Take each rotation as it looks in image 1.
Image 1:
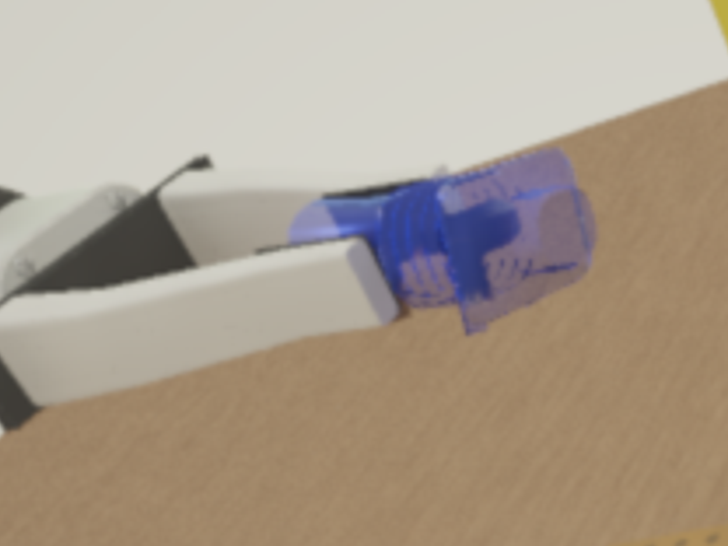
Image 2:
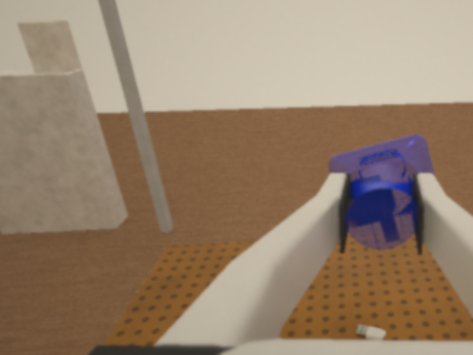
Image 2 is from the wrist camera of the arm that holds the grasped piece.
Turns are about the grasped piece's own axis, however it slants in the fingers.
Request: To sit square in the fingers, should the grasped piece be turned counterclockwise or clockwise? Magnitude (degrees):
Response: 15.3° counterclockwise
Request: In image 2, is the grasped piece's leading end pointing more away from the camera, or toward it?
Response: away
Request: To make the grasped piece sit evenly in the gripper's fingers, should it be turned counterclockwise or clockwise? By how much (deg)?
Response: 15.3° counterclockwise
